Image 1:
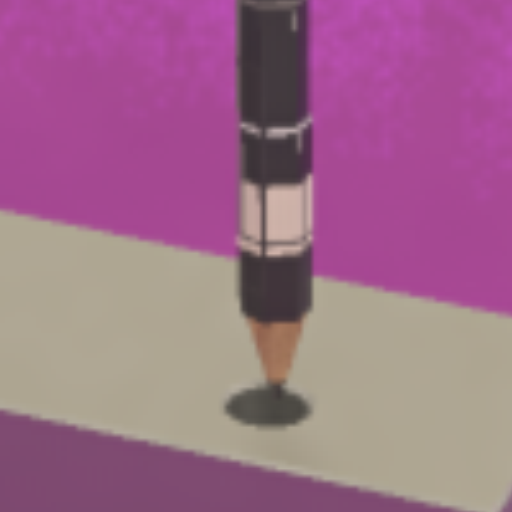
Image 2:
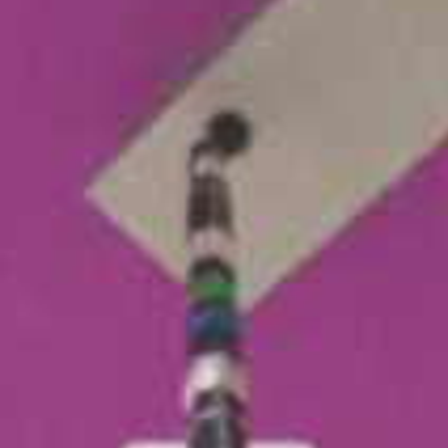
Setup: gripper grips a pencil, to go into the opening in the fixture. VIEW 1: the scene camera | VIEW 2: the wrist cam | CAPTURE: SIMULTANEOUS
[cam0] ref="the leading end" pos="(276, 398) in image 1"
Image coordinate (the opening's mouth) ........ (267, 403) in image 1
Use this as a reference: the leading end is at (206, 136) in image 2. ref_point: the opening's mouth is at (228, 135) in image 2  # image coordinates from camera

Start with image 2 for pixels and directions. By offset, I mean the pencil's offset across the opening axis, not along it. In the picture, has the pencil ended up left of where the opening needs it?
Yes
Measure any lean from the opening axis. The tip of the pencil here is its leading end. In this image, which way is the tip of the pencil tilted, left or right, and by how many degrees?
Left, 7.3 degrees
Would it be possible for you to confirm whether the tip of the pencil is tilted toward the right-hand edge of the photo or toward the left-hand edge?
It is tilted toward the left-hand edge.
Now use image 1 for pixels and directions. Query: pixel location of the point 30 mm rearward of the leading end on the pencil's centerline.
(273, 105)
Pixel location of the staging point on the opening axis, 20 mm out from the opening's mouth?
(274, 221)
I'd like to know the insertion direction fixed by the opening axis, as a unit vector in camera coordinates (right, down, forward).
[-0.03, 0.85, 0.52]
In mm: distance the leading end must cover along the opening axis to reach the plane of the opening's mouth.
3 mm
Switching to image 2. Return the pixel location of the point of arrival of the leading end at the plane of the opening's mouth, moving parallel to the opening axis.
(208, 131)
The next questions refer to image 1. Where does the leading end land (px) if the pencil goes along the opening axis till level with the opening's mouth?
(276, 421)
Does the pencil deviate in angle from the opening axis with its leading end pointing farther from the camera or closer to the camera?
closer
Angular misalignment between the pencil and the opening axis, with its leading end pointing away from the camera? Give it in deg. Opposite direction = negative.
-7.0
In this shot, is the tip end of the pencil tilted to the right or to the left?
It's tilted to the right.
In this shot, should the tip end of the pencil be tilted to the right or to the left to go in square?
It should be tilted to the left.
